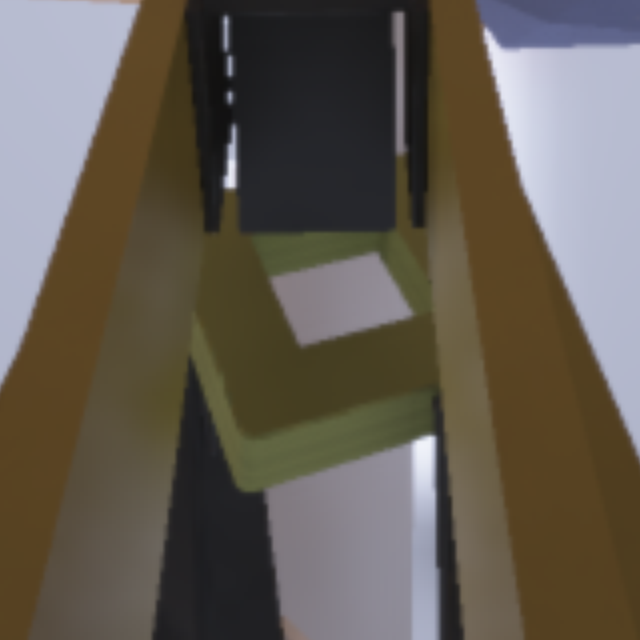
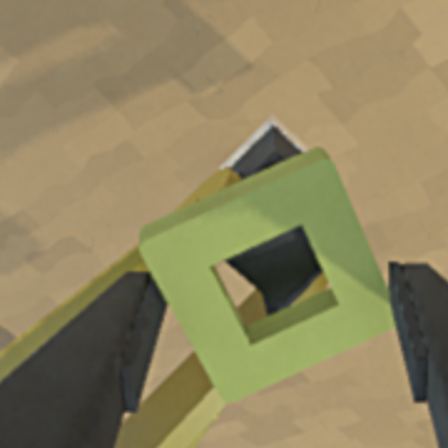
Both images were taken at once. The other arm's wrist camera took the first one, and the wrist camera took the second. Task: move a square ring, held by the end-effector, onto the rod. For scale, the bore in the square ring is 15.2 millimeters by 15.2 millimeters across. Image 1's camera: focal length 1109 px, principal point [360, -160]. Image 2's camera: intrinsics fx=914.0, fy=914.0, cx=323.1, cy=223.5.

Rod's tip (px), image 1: [319, 185]
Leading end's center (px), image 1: [344, 270]
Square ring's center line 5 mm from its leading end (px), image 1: [340, 308]
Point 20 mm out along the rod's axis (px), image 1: [324, 350]
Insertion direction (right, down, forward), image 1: [-0.01, -0.95, -0.31]
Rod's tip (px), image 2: [278, 254]
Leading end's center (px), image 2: [270, 268]
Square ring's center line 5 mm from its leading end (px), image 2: [274, 282]
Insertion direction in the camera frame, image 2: [-0.07, -0.35, 0.93]
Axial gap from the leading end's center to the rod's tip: 10.4 mm
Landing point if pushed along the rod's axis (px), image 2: [269, 244]
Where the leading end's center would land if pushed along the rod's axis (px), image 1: [342, 182]
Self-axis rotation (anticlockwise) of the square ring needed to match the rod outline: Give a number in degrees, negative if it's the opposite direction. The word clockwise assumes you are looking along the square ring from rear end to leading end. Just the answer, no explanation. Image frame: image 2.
+22
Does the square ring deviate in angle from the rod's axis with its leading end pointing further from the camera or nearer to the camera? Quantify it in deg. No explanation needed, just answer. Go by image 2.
Nearer, 2°
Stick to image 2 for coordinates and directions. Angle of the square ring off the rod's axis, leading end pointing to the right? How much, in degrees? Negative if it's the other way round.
-7
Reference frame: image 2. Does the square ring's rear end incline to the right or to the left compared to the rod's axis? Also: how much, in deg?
Right, 7°
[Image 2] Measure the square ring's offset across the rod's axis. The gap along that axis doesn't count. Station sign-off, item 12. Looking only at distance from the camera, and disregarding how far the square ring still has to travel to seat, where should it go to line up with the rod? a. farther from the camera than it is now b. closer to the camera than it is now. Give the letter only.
a
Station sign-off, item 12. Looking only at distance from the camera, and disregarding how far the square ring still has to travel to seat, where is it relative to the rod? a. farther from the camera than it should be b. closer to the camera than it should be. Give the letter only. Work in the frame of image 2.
b
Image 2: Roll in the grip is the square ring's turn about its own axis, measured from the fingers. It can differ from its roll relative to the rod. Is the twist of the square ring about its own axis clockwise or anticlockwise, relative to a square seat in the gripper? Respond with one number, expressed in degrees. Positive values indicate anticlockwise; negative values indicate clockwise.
+21
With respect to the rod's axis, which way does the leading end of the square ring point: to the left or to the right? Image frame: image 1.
Right
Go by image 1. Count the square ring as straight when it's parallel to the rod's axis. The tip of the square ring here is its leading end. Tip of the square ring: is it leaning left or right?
Right.
